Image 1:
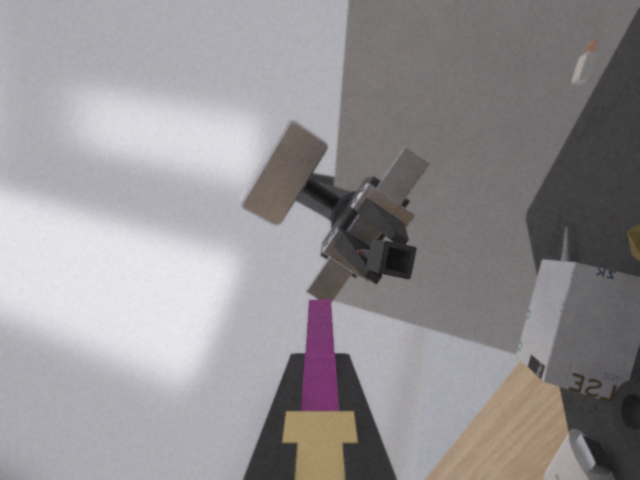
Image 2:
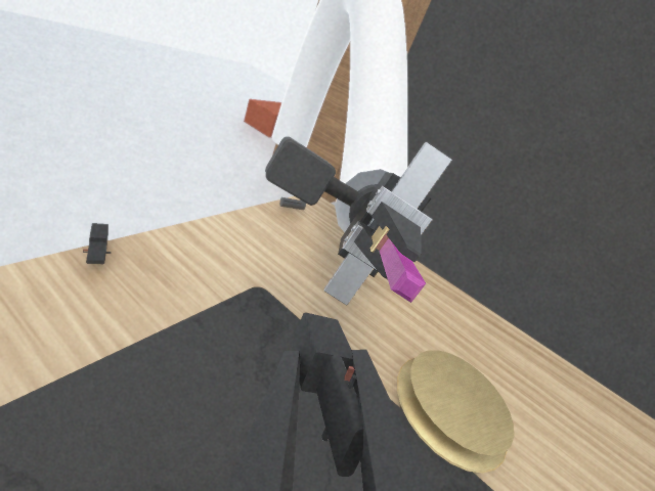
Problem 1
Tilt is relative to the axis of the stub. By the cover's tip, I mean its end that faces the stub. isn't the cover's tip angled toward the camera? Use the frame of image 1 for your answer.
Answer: yes
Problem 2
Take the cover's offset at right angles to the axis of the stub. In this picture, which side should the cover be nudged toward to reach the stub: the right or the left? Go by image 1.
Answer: It should be nudged toward the left.
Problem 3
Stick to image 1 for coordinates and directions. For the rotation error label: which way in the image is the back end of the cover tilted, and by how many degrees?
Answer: Left, 9°
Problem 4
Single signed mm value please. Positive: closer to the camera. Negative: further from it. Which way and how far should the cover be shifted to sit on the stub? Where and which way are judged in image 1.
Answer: -9.0
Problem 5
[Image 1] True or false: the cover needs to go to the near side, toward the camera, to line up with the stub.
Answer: False
